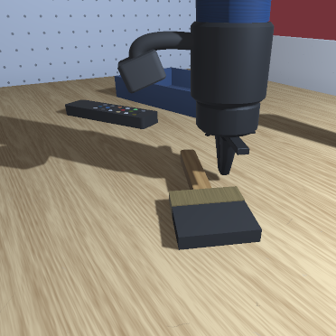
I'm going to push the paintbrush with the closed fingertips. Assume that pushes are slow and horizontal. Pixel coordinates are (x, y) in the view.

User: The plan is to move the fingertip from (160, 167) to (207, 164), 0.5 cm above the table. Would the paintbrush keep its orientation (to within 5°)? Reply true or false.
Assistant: false
